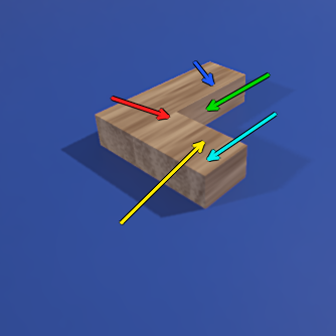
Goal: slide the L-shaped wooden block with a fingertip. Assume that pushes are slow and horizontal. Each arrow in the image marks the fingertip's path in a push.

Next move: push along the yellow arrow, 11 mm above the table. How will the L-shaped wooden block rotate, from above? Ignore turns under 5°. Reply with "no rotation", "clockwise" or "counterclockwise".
counterclockwise
